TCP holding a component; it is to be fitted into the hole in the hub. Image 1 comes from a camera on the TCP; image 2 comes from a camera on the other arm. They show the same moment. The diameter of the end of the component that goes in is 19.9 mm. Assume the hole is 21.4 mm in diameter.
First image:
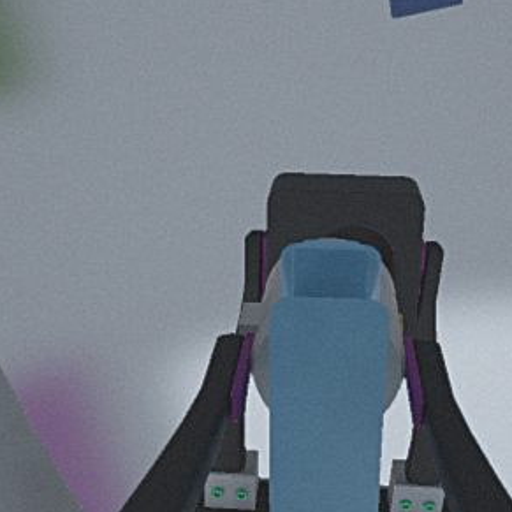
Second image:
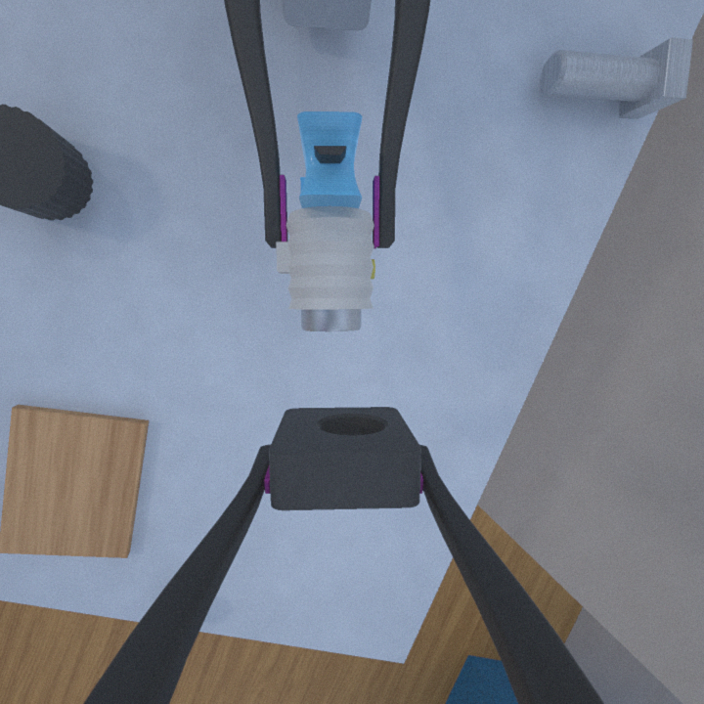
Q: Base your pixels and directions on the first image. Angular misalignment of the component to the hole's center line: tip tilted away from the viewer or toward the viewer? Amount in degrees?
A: 0°
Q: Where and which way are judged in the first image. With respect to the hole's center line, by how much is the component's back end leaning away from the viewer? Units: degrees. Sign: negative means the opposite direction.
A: 0
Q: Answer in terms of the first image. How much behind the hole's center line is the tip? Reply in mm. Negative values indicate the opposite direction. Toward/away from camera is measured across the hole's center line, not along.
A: -8
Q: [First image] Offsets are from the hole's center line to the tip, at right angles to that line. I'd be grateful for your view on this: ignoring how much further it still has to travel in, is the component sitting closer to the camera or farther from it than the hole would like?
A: closer
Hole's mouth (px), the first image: (354, 264)
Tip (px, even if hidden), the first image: (330, 284)
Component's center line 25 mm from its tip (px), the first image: (328, 341)
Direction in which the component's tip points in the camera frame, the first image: [0.02, -0.31, 0.95]
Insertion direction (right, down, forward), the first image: [0.02, -0.31, 0.95]
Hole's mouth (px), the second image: (352, 423)
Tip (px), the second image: (331, 329)
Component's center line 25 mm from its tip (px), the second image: (330, 252)
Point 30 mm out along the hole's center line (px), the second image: (352, 331)
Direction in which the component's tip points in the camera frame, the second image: [0.01, 0.99, 0.15]
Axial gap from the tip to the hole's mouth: 30 mm
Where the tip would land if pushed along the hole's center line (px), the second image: (332, 416)
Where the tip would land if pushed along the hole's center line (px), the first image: (331, 235)
